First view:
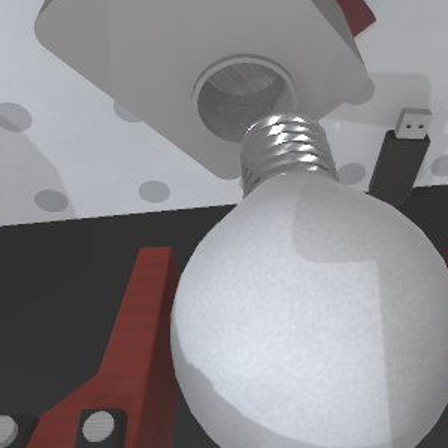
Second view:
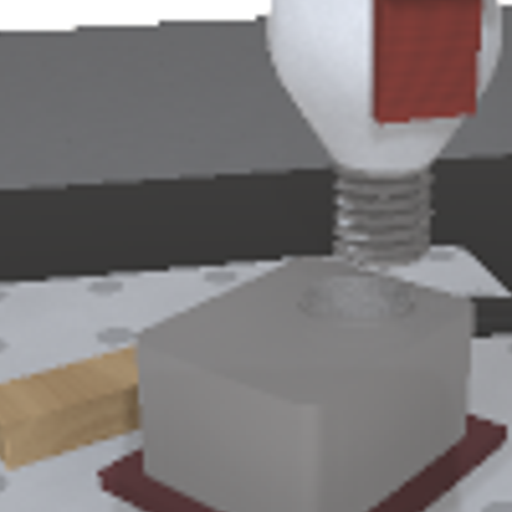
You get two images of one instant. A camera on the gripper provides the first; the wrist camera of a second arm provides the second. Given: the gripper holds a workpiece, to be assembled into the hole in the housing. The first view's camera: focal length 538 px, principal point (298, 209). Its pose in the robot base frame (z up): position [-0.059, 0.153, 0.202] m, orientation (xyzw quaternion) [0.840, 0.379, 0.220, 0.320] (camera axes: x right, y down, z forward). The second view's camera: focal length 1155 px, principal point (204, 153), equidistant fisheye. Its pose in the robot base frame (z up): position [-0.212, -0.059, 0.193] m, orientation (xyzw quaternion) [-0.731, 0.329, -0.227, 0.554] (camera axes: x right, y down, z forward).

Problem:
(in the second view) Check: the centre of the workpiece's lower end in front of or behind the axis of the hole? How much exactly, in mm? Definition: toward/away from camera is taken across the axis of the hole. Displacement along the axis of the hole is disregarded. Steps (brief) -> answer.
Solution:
The second view: leading end at (382, 250), hole at (357, 295)
The first view: leading end at (283, 146), hole at (245, 105)
Let g be the gap along the axis, d the offset away from the second view's camera, and s the offset to the right in the second view
s ≈ 6.3 mm
In the second view it looks 11.8 mm out along the axis: 0.92 g + 0.4 d = 11.8
In the first view it looks 9.6 mm across the axis (right is positive): 0.95 d - 0.3 s = 9.6
Solving: g = 7.6 mm, d = 12.1 mm
=> behind, 12.1 mm
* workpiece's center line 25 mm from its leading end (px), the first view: (294, 207)
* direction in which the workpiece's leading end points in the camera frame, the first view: [-0.13, -0.71, 0.70]
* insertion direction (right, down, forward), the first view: [-0.13, -0.70, 0.70]
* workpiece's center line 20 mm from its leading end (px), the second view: (383, 178)
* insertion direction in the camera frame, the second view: [0.03, 0.96, 0.28]
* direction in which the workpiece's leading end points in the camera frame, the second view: [0.03, 0.96, 0.28]
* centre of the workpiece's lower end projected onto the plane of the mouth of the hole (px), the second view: (381, 277)
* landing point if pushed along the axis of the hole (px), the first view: (281, 130)

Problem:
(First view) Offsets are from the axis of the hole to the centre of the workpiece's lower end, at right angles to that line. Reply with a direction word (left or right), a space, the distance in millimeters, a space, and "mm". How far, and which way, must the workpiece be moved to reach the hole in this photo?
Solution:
left 9.1 mm
